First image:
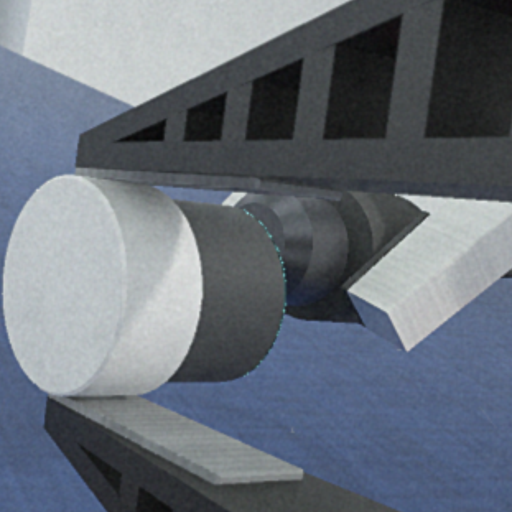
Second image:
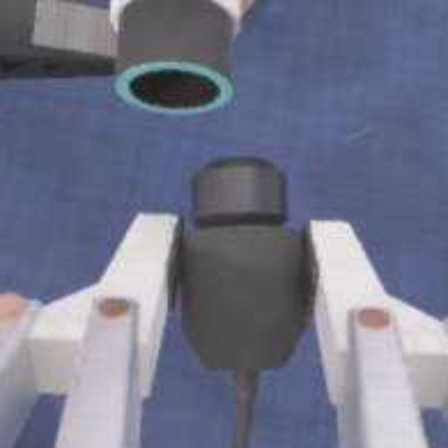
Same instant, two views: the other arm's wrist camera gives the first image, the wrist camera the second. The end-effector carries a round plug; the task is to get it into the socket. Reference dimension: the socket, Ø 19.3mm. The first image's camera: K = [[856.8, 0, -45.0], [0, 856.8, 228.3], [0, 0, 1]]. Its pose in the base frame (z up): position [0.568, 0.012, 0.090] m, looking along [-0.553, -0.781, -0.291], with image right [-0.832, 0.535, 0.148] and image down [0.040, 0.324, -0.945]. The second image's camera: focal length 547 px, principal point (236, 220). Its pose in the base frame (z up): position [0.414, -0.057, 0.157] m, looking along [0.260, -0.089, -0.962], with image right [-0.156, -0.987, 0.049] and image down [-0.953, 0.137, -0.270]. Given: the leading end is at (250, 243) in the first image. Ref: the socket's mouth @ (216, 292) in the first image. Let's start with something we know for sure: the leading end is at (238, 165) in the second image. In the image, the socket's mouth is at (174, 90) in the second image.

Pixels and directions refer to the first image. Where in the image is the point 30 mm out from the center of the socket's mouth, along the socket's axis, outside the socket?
(363, 300)
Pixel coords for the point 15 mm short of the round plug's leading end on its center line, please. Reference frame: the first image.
(313, 251)
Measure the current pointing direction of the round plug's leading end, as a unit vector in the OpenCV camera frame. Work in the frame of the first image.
[-0.87, -0.09, -0.48]
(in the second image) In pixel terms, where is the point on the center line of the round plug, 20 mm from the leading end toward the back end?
(241, 266)
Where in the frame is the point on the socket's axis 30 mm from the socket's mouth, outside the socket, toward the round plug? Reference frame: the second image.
(170, 230)
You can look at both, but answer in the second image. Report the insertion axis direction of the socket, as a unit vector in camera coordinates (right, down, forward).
[0.00, -0.98, 0.21]
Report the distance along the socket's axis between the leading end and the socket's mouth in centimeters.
1.74 cm
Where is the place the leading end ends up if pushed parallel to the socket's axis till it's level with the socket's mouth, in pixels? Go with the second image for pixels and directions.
(238, 84)
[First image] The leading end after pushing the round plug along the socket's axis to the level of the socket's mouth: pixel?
(165, 236)
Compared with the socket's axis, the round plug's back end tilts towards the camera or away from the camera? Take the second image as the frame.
away
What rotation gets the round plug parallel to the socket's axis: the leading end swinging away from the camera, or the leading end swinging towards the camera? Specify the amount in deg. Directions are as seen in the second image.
2° away
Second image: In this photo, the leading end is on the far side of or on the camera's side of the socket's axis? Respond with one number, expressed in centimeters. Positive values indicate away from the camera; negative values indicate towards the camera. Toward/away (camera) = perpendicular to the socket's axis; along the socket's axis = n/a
-0.39
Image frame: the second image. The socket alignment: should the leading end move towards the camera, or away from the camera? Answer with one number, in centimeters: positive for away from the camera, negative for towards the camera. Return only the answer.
0.39
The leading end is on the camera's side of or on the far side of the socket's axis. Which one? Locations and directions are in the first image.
far side
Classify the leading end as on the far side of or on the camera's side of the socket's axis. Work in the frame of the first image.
far side
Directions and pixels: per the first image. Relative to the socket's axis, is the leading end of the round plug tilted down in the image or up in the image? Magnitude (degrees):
1° up
